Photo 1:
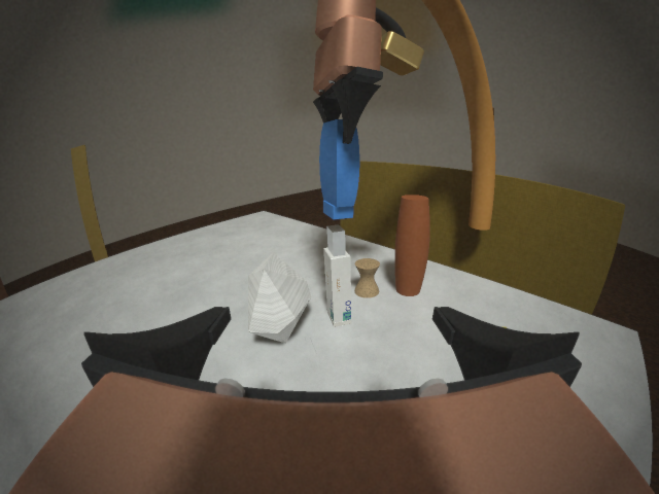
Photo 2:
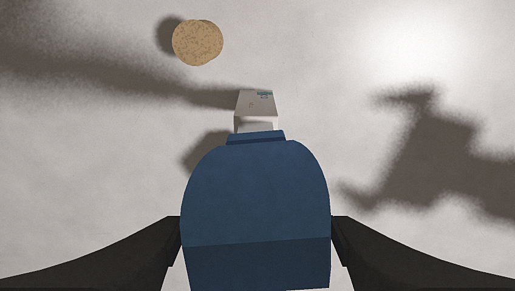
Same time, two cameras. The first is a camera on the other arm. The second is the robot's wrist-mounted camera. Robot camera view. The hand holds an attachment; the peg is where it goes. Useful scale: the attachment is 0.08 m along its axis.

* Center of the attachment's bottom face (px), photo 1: (337, 215)
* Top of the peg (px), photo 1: (335, 228)
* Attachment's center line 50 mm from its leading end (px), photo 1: (338, 157)
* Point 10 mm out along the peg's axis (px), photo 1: (335, 217)
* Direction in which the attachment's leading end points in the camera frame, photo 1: [0.00, 0.93, 0.37]
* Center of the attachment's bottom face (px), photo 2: (257, 149)
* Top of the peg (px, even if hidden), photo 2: (255, 144)
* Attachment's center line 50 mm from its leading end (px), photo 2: (257, 202)
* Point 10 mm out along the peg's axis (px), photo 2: (255, 152)
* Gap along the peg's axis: 12.3 mm
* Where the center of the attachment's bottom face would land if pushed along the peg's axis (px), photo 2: (257, 140)
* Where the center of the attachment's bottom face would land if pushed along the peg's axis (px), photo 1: (338, 228)
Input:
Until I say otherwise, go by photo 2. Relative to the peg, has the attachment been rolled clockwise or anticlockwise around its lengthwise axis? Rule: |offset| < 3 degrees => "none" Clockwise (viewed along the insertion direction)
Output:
Anticlockwise
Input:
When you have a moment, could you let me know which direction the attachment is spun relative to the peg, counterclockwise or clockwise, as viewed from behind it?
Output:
Counterclockwise
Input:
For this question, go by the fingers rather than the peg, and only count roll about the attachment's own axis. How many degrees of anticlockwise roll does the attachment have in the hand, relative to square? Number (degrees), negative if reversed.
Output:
5
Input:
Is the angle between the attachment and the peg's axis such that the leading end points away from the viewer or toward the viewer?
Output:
Away
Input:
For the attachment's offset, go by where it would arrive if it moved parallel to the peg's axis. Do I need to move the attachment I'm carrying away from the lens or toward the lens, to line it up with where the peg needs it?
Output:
I need to move it away from the lens.
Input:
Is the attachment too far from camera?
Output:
No
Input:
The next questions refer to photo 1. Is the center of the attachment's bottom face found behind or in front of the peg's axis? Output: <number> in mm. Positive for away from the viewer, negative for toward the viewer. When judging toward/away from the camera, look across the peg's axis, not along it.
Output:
-0.1
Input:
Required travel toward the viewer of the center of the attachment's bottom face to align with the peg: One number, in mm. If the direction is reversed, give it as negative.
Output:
-0.1
